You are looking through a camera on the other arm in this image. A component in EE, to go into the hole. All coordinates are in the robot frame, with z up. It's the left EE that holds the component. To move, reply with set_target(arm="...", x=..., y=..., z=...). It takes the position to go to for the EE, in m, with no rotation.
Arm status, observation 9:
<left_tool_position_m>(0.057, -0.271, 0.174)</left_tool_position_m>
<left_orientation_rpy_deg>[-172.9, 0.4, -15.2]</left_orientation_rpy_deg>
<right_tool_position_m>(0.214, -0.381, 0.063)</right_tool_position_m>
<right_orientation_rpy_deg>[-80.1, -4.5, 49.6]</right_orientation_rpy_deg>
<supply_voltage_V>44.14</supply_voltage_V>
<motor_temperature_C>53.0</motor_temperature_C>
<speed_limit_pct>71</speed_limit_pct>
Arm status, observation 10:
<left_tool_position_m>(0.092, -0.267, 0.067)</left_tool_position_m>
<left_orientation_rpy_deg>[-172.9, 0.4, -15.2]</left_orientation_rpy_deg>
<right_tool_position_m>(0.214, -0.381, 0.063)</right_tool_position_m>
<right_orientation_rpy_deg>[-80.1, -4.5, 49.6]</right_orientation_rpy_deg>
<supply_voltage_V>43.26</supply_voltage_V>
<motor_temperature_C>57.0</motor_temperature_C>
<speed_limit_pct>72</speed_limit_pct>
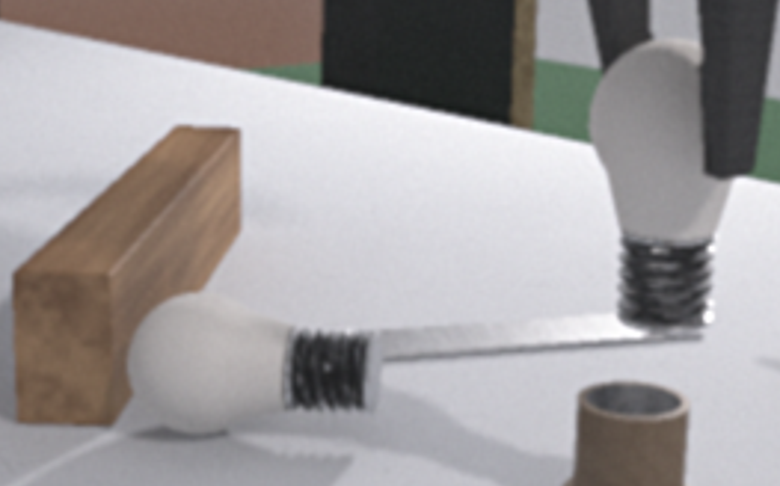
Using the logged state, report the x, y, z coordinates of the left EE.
(0.092, -0.267, 0.067)
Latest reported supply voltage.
43.26 V
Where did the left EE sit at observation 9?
(0.057, -0.271, 0.174)
